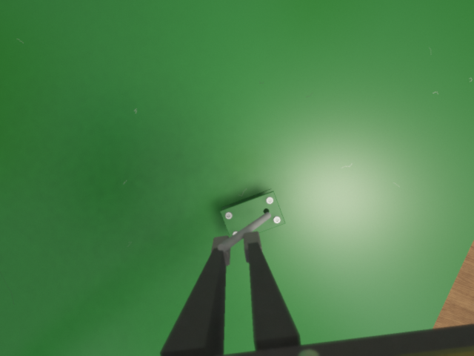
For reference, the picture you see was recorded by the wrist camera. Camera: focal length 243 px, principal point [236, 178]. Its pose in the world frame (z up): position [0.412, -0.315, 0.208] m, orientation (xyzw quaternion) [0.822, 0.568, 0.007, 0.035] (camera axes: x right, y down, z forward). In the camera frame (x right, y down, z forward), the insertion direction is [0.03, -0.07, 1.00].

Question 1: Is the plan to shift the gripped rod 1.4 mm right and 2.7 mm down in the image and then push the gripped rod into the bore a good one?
Not yet. Tilt the gripped rod's back end 26 degrees right and 4 degrees up in the image, pivoting on its tip. Then make that move, and slide it straight in.

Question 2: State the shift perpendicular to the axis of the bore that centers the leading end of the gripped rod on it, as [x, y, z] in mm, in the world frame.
[3.0, 0.3, 0.0]

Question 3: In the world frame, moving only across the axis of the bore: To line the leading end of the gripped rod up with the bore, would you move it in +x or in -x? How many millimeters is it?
3.0 mm +x

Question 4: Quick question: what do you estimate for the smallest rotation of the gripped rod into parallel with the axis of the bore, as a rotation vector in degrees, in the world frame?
[-26, 6, 0]

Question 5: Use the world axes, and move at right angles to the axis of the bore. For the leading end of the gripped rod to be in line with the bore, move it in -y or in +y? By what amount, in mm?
0.3 mm +y
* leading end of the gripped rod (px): [267, 215]
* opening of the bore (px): [266, 211]
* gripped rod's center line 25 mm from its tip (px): [252, 226]
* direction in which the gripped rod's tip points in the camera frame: [0.47, -0.12, 0.87]
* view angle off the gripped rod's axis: 26 degrees
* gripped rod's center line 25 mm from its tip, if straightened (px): [272, 224]
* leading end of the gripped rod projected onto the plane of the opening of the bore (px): [264, 207]
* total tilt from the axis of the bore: 27 degrees
